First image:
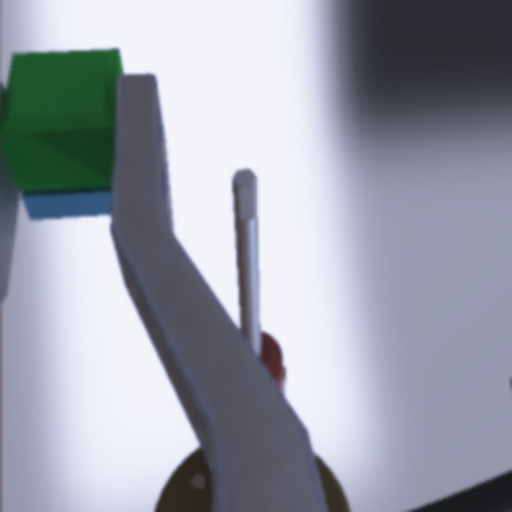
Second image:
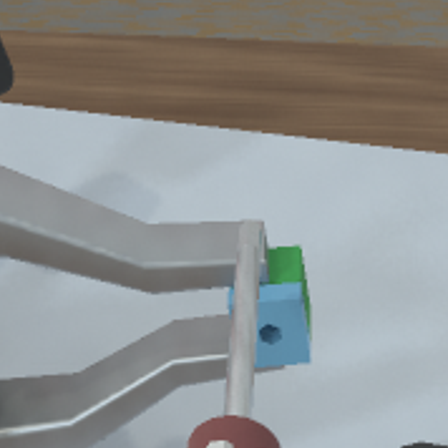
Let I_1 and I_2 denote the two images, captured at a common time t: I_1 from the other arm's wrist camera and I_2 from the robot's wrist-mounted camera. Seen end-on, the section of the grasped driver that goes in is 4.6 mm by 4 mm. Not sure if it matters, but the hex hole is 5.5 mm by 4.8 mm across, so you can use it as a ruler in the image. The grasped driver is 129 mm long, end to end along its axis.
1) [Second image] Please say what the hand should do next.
Turn the grasped driver 3° counterclockwise, as seen from its back end. Move the grasped driver 5.3 mm right and 26.1 mm away from the camera. Then push it straight in.
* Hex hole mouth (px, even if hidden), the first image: [85, 177]
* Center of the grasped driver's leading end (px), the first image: [244, 176]
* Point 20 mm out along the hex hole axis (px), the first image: [101, 242]
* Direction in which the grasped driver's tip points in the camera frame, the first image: [-0.01, -0.68, -0.74]
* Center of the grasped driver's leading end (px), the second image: [250, 229]
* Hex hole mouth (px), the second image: [270, 334]
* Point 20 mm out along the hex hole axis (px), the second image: [268, 388]
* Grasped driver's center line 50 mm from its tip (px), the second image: [240, 377]
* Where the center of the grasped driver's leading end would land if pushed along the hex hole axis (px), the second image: [251, 220]
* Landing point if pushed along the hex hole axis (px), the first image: [243, 164]
